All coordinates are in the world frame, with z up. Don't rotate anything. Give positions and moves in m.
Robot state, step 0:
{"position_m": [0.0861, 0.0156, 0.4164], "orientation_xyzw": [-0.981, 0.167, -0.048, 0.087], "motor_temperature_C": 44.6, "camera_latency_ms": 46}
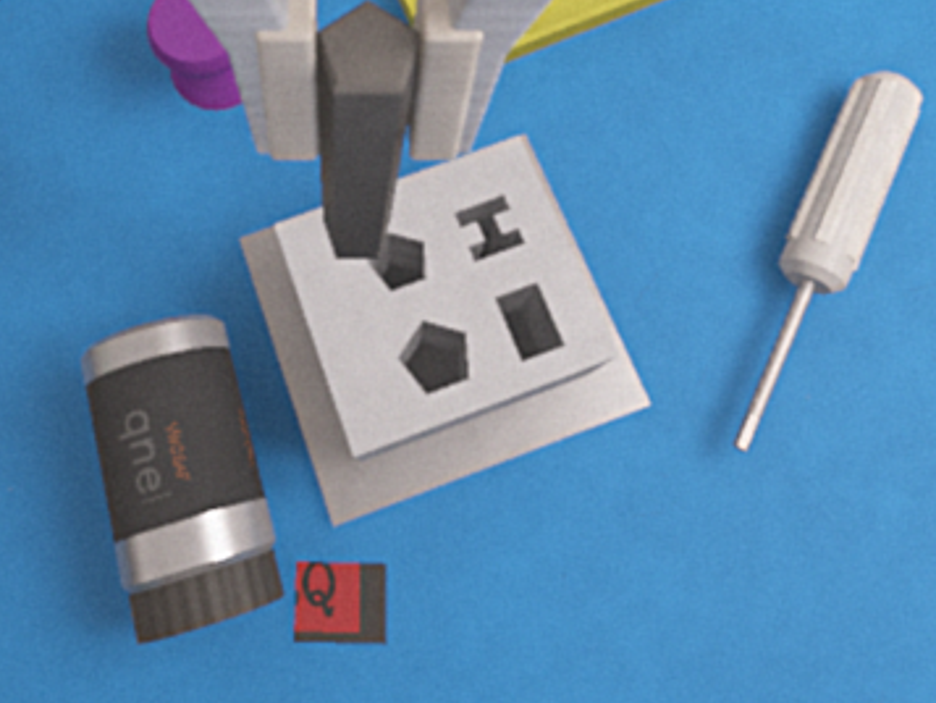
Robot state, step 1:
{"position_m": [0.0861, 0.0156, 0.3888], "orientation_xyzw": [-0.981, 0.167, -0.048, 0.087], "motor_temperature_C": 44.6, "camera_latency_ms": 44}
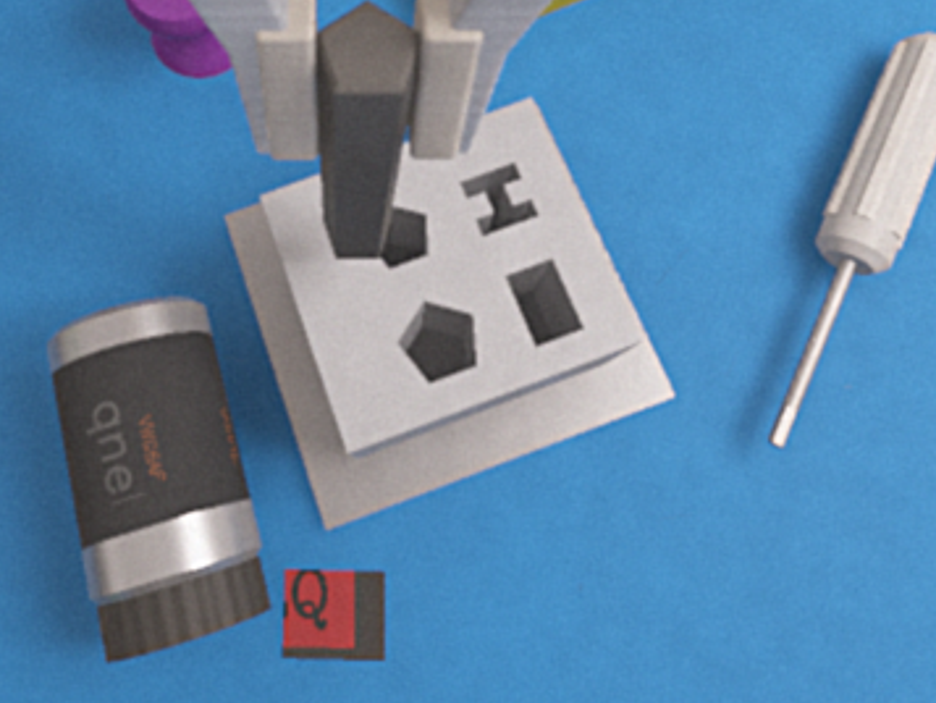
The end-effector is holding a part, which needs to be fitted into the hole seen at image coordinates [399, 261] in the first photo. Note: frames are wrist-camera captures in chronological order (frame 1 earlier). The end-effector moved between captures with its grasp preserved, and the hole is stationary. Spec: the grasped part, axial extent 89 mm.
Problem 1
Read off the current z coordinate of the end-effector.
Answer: 0.3888

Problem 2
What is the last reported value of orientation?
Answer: [-0.981, 0.167, -0.048, 0.087]

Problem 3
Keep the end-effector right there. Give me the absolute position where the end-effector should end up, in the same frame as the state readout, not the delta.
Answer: [0.0861, 0.0156, 0.3888]
